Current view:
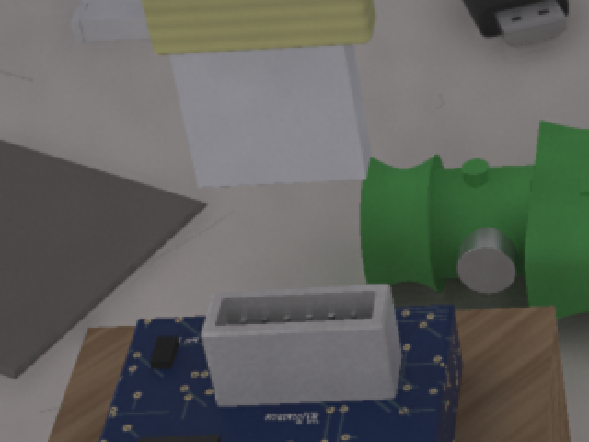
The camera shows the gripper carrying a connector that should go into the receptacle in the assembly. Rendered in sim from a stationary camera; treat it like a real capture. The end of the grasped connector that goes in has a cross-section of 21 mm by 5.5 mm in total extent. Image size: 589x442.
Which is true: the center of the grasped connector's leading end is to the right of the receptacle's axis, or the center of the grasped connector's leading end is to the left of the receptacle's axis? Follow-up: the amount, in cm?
right, 0.20 cm
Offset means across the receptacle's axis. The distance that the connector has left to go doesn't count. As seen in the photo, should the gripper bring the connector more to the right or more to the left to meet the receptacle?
It should bring it more to the left.
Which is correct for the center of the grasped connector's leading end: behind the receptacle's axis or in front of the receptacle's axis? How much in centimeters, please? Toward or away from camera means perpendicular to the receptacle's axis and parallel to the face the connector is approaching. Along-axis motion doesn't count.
in front, 0.86 cm
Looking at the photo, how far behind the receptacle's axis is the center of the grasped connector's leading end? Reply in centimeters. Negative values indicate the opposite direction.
-0.86
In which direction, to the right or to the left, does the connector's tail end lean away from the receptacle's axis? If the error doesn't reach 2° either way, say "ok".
ok
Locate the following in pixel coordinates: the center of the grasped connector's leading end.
[285, 171]
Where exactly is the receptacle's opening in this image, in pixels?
[296, 308]
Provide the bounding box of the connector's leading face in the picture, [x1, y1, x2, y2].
[198, 154, 371, 189]
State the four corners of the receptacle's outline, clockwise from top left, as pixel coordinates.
[222, 298], [376, 290], [371, 318], [214, 326]
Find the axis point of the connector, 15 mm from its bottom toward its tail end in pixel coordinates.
[266, 71]
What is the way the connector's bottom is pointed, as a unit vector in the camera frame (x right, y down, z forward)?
[0.08, 0.86, 0.50]
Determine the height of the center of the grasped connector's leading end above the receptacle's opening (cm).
2.82 cm
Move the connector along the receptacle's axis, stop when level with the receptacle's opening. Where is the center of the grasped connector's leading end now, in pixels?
[319, 345]
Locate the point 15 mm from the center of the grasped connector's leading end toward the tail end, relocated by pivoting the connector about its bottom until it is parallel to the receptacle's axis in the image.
[266, 71]
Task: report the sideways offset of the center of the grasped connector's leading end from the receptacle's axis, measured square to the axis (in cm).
0.88 cm
